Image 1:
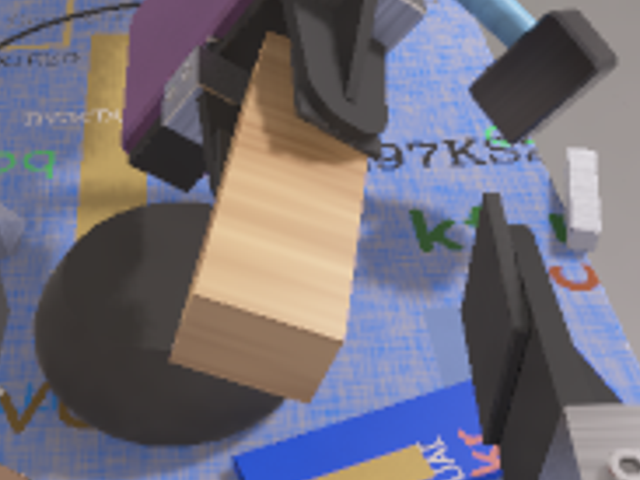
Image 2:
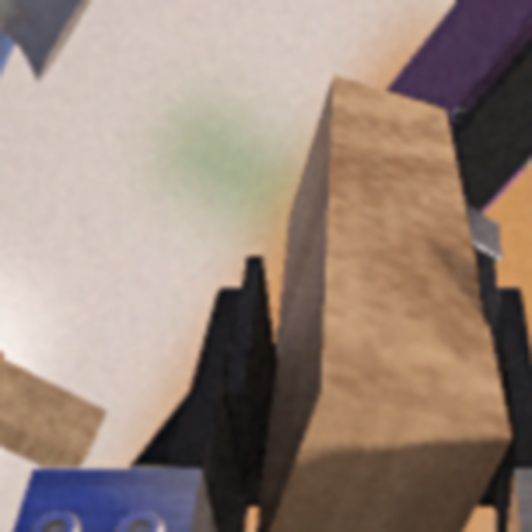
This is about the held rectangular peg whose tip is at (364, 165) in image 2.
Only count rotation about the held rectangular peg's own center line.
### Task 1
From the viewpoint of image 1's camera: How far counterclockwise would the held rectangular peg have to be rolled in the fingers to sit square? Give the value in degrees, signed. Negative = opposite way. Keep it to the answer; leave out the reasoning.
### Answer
-19
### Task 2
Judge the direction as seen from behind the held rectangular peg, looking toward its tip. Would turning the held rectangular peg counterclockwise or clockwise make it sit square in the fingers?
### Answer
counterclockwise
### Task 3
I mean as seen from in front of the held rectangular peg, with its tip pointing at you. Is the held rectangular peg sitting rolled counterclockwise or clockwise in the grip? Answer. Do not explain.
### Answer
counterclockwise
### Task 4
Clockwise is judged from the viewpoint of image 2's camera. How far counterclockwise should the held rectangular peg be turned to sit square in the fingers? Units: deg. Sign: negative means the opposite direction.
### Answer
19
